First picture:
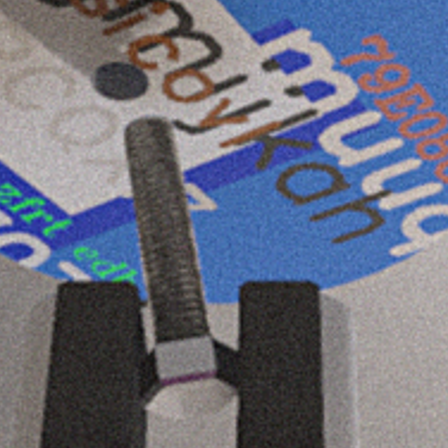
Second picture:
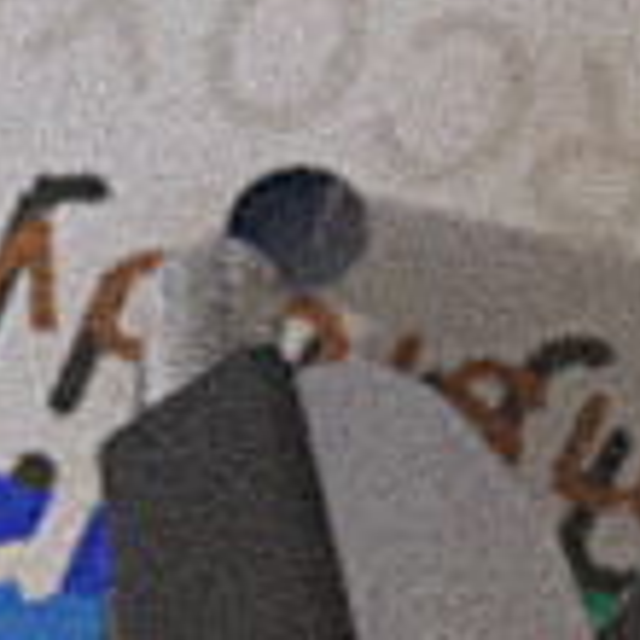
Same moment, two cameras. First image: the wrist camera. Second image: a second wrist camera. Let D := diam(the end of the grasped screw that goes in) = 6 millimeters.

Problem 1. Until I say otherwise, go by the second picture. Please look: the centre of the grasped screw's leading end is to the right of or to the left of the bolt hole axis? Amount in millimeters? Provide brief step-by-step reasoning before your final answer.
Tip at (217, 291), bolt hole at (297, 229)
Gap along the axis ≈ 4.8 mm
Pushed straight in, it lands at (204, 229)
Its miss has a component of 90.3 px to the left
Scale that way ≈ 22.53 px/mm
Offset = 90.3 / 22.53 = 4.0 mm
Answer: 4.0 mm left
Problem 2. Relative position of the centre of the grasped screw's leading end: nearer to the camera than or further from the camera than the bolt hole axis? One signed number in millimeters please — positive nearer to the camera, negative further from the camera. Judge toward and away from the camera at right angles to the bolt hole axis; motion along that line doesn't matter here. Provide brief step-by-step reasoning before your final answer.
The second picture: tip at (217, 291), bolt hole at (297, 229)
The first picture: tip at (148, 130), bolt hole at (120, 82)
Let g be the gap along the axis, d the offset away from the second picture's camera, and s the offset to the right in the second picture
s ≈ -4.0 mm
In the second picture it looks 1.7 mm out along the axis: 0.54 g + 0.84 d + 0.02 s = 1.7
In the first picture it looks 5.0 mm out along the axis: 0.75 g - 0.63 d - 0.18 s = 5.0
Solving: g = 4.9 mm, d = -1.0 mm
Answer: 1.0
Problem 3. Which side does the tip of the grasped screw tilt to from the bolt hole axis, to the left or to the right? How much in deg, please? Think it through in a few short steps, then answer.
Tip at (217, 291)
10 mm back along its center line: (200, 444)
If it were straight, that would be at (247, 434)
The difference has a component of 47.3 px to the left
At about 25.01 px/mm, that's 47.3 / 25.01 = 1.9 mm
Its back end leans asin(1.9 / 10) = 11° that way, so its tip points to the right
Answer: 11° right
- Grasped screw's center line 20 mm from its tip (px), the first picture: (174, 287)
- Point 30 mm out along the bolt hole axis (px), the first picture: (100, 313)
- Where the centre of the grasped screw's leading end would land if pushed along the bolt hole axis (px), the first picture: (151, 97)
